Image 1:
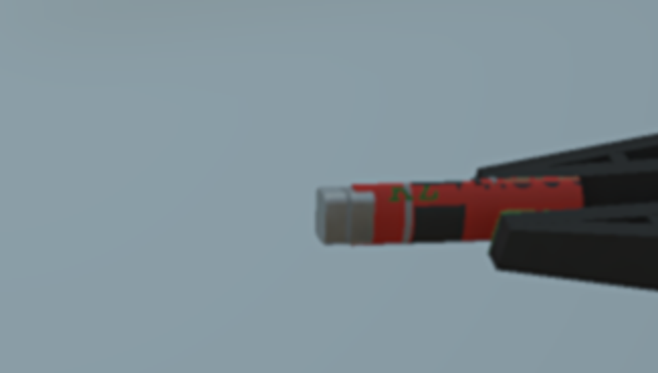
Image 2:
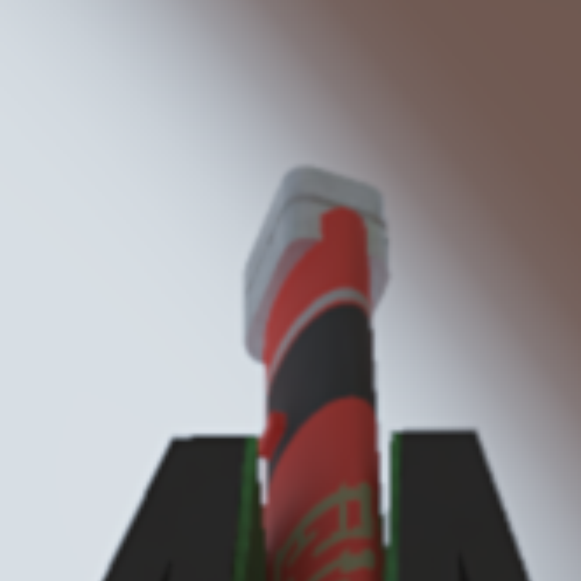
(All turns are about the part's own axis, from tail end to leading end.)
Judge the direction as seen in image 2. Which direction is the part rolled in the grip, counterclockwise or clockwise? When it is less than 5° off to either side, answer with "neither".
clockwise
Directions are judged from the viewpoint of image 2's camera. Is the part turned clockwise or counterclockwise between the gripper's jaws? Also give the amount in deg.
clockwise, 24°
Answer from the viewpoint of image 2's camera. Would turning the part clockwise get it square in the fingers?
no
